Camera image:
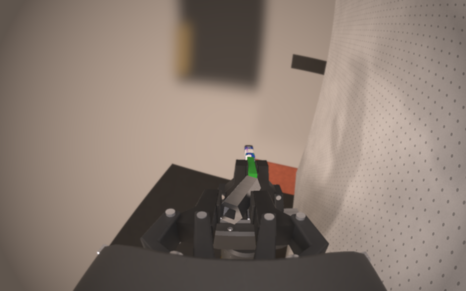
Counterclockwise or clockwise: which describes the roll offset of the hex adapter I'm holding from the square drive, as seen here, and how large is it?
Clockwise, 6°.

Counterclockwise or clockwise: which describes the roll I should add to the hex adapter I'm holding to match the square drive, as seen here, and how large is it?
Counterclockwise, 6°.

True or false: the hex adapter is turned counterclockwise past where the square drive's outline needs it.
False

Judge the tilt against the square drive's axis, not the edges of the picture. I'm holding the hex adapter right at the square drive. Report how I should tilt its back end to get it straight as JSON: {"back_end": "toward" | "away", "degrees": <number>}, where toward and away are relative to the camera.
{"back_end": "away", "degrees": 5}

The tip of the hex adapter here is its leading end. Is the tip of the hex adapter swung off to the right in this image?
Yes.

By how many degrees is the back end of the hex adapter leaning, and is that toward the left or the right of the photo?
21°, toward the left.

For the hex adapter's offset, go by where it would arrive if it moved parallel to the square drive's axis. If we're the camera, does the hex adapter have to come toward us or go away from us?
away from us

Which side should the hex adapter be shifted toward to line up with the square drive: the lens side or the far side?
the far side

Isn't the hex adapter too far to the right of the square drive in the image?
No

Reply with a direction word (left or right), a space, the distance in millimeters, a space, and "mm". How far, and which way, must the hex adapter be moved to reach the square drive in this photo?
right 2.3 mm

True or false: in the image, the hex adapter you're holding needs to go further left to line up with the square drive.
False
